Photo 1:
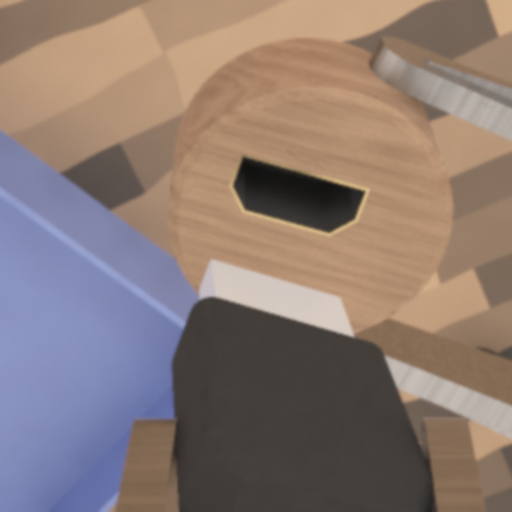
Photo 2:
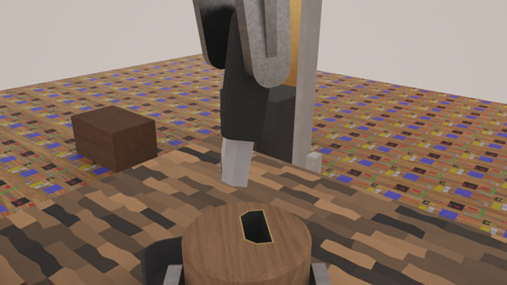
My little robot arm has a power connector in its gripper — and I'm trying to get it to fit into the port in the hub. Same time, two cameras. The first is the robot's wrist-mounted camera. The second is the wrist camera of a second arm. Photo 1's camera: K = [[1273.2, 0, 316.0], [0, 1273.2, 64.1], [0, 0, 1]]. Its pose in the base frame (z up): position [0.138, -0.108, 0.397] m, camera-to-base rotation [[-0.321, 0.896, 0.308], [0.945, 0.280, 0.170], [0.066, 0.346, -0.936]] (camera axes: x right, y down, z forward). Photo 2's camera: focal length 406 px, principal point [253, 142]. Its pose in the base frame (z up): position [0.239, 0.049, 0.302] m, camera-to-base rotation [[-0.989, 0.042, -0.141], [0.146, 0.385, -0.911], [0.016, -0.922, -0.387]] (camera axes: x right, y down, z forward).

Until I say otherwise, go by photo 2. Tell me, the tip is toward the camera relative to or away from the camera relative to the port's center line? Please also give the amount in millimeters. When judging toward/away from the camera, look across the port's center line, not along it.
Away, 2.1 mm
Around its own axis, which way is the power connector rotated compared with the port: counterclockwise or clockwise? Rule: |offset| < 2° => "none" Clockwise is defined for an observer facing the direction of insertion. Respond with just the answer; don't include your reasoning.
Clockwise
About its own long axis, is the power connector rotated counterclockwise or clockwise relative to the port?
Clockwise
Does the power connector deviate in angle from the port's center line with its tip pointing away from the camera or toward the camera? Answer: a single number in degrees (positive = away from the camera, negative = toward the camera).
+1
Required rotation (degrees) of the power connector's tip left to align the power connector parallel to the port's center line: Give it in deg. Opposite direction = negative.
-8
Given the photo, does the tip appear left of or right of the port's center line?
Left
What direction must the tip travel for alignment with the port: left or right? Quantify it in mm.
Right, 7.6 mm
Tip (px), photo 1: [266, 303]
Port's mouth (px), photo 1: [296, 197]
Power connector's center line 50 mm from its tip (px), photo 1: [311, 505]
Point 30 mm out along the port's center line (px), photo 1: [305, 301]
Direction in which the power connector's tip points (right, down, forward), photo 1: [-0.13, -0.24, 0.96]
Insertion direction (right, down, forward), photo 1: [-0.06, -0.36, 0.93]
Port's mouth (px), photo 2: [255, 226]
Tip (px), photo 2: [232, 172]
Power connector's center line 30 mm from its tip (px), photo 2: [244, 88]
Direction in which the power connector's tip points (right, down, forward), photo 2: [-0.14, 0.91, 0.39]
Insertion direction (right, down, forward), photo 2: [0.00, 0.92, 0.39]
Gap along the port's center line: 20.7 mm
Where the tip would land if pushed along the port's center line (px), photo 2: [233, 223]
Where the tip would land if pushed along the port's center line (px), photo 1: [263, 232]
